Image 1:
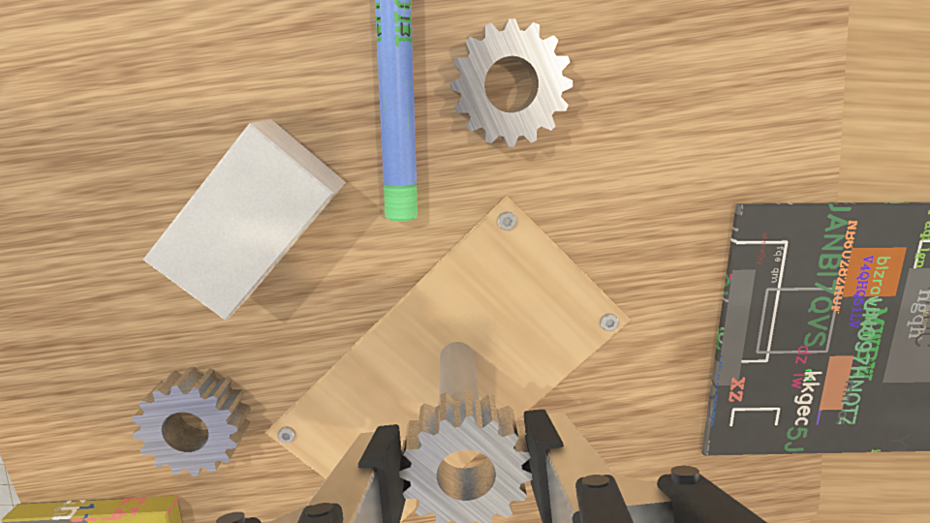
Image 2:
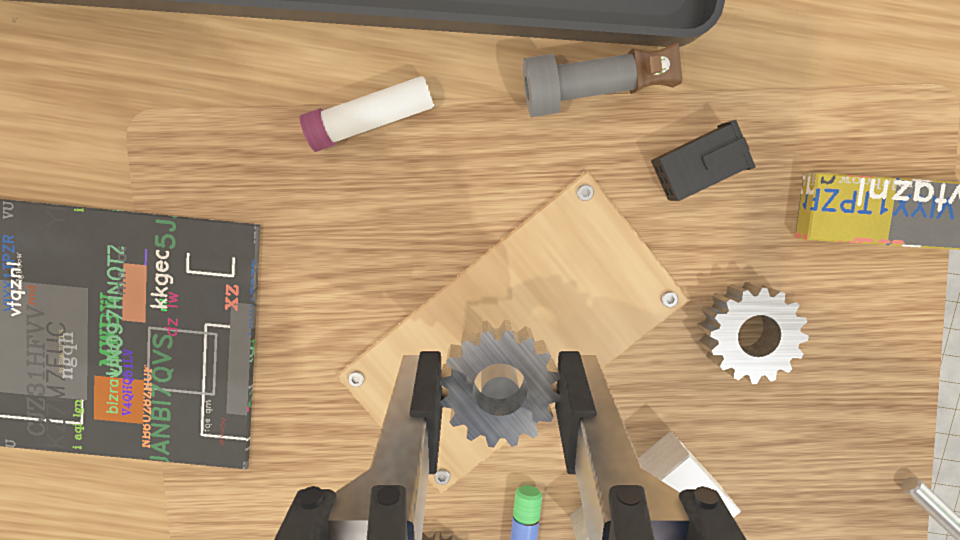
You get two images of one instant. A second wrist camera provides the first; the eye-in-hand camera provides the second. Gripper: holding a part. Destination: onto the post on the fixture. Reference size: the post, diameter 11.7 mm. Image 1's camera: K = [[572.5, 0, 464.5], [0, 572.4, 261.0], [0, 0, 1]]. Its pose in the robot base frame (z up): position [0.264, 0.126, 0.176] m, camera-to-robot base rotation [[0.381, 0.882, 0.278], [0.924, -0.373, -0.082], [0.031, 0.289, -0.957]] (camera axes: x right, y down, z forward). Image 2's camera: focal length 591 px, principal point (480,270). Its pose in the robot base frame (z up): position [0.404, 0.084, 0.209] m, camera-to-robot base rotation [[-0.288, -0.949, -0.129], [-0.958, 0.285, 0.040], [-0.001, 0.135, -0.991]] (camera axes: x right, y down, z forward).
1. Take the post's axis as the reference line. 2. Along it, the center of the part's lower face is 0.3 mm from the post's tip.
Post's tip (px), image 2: (500,395)
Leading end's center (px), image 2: (498,374)
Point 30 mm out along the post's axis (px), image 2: (504,438)
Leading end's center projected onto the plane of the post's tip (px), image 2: (498,374)
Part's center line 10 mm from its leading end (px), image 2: (499,386)
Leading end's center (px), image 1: (464,444)
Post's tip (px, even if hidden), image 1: (459,423)
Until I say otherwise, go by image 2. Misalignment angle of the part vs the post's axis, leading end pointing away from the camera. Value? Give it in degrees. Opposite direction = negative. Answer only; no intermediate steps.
0
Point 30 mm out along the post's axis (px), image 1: (462,500)
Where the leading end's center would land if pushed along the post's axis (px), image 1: (464,444)
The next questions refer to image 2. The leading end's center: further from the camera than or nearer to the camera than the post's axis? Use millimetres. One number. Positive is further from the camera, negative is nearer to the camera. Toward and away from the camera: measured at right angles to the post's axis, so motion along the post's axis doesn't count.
-6.6
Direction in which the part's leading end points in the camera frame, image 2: [0.00, -0.14, 0.99]
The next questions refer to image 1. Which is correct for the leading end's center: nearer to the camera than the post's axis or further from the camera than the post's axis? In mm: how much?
6.5 mm further
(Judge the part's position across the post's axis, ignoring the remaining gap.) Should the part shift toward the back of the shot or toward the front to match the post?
Toward the front
